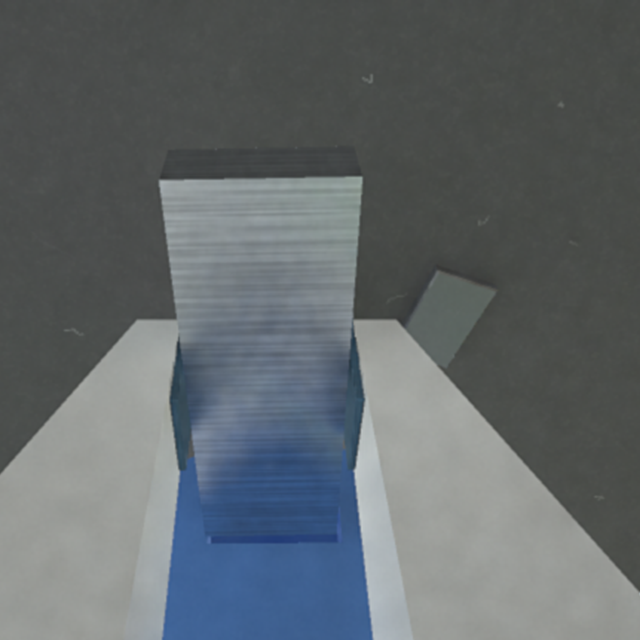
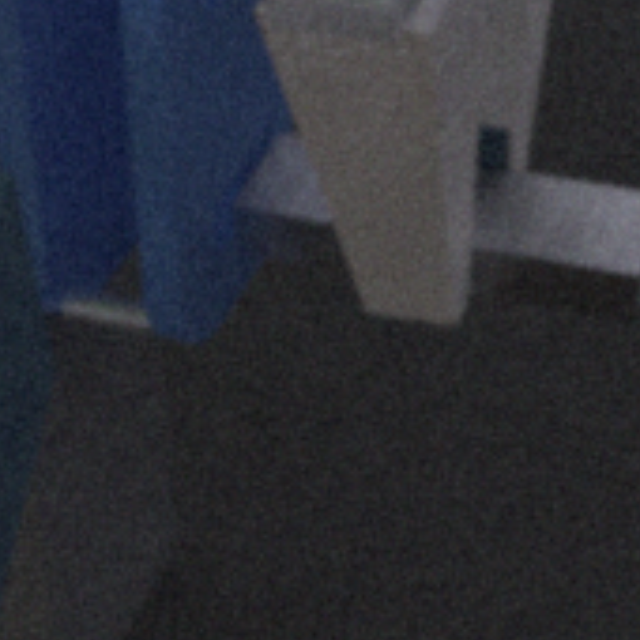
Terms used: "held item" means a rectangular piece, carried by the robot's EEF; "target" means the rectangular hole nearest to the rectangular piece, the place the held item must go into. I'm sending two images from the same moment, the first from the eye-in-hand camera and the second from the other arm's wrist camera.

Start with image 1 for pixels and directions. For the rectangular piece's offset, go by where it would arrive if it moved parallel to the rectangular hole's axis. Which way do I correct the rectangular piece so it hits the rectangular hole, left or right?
right
